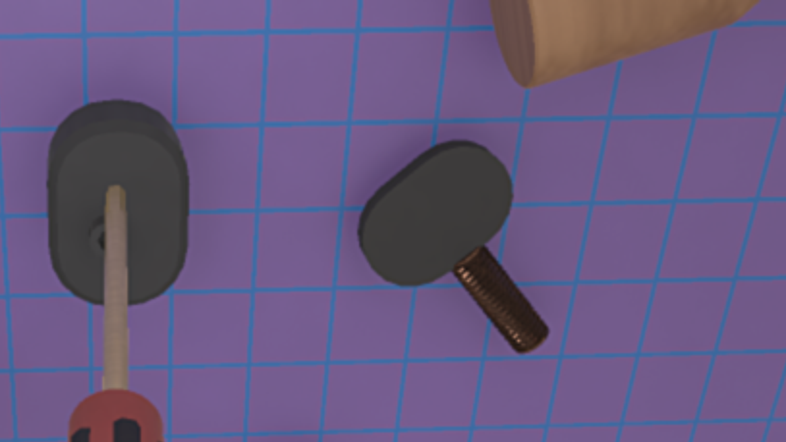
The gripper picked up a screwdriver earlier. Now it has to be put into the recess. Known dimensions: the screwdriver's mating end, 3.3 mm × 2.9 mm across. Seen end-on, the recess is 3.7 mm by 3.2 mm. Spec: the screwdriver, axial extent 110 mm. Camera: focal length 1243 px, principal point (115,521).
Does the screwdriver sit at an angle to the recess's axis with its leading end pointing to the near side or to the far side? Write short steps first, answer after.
If it were straight, the screwdriver would be seen about 18° from end-on
It's seen about 23° from end-on
Its back end leans 23 - 18 = 5° to the far side, so its leading end points to the near side
Answer: Near side
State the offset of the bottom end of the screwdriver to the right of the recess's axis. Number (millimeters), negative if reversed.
2.3
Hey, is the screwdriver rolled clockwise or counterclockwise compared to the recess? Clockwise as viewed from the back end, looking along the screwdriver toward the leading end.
Counterclockwise
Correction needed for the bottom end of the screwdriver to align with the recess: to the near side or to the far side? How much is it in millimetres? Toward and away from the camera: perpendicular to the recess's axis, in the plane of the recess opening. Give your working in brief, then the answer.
Leading end at (115,193), recess at (107,240)
Gap along the axis ≈ 3.5 mm
Pushed straight in, it lands at (114,186)
Its miss has a component of 52.5 px to the near side
Scale that way ≈ 5.7 px/mm
Offset = 52.5 / 5.7 = 9.2 mm
Answer: 9.2 mm to the far side
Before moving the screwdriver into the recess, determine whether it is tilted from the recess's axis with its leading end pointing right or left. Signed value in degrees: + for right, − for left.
3
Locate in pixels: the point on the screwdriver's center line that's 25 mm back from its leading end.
(115,260)
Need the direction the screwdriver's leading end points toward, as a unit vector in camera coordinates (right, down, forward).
[0.00, -0.61, 0.79]
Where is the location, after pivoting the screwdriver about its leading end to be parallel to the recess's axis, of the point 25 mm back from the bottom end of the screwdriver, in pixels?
(122,245)
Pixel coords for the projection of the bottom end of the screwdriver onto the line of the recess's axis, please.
(108,247)
